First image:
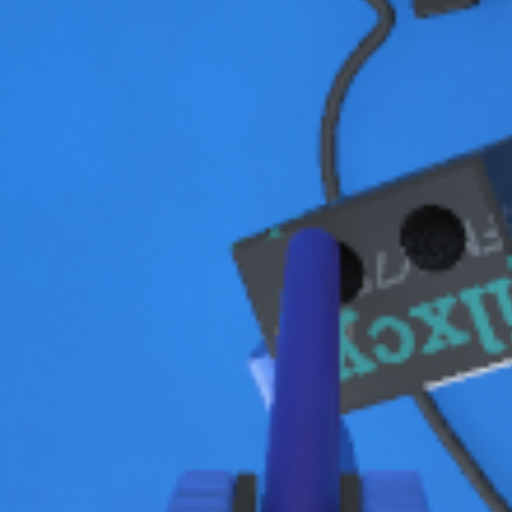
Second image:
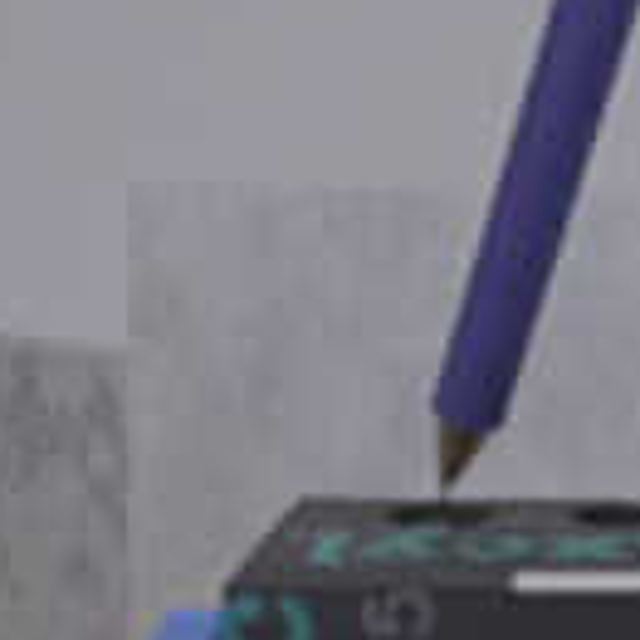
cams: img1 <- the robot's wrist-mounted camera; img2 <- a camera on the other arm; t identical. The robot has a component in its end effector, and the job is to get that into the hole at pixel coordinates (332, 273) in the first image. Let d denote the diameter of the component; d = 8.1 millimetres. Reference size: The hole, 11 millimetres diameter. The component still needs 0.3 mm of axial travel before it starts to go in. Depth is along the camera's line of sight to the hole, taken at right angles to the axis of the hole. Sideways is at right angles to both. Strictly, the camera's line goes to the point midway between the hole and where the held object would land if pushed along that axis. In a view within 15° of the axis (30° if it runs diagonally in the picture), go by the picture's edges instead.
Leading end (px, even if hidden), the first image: (313, 232)
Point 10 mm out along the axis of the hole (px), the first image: (309, 285)
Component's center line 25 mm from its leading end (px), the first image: (311, 285)
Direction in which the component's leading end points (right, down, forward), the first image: [-0.02, -0.29, 0.96]
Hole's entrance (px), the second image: (440, 515)
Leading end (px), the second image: (440, 498)
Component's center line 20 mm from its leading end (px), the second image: (494, 327)
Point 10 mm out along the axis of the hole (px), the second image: (441, 416)
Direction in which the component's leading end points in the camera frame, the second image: [-0.30, 0.90, 0.32]
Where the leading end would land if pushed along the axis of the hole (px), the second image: (440, 500)
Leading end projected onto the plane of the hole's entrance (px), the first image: (314, 231)

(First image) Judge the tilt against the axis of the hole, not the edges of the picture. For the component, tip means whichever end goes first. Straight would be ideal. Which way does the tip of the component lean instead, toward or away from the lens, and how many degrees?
Away from the lens, 15°

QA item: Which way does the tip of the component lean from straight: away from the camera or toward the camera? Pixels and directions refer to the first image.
The tip leans 15° away from the camera.

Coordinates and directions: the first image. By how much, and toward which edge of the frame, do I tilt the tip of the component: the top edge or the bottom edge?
16° toward the bottom edge

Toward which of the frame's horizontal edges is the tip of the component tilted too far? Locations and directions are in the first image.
Toward the top edge

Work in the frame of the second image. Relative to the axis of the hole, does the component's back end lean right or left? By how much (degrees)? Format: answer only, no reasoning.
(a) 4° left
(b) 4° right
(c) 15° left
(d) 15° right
d

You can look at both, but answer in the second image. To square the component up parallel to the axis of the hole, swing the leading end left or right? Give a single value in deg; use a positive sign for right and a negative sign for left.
15

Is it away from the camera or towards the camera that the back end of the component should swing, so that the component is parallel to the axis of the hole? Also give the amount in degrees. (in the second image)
16° away

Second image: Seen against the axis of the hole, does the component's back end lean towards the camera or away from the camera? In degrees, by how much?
16° towards

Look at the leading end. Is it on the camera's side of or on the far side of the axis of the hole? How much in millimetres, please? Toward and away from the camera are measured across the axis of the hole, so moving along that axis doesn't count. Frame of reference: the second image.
7.3 mm to the far side

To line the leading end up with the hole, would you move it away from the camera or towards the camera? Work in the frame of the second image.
Towards
